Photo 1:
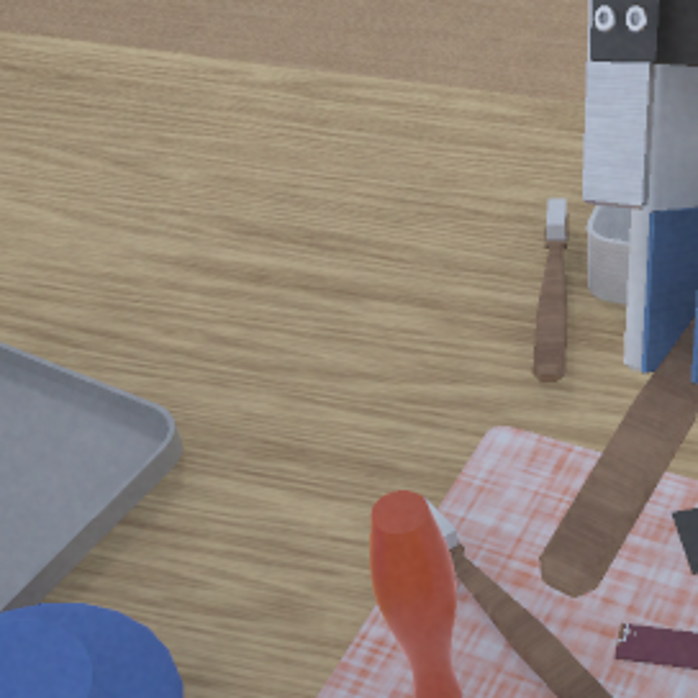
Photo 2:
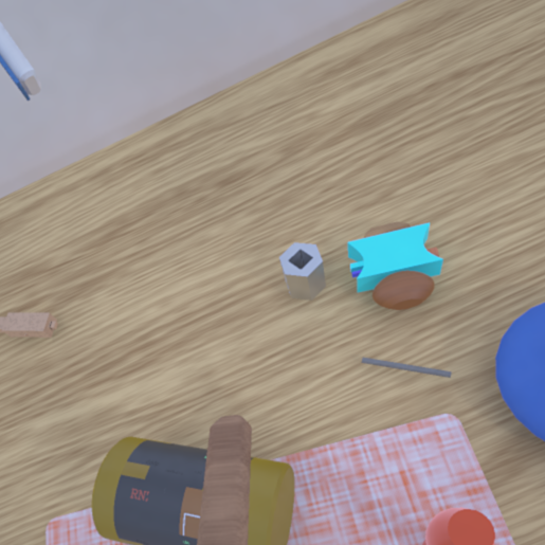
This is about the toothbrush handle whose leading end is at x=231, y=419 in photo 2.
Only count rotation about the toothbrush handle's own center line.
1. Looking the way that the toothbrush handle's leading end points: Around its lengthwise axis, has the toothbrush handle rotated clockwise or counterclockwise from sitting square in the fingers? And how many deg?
15.0 degrees counterclockwise

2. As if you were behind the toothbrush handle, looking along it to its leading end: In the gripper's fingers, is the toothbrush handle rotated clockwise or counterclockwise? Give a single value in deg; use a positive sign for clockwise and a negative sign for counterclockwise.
-15.0
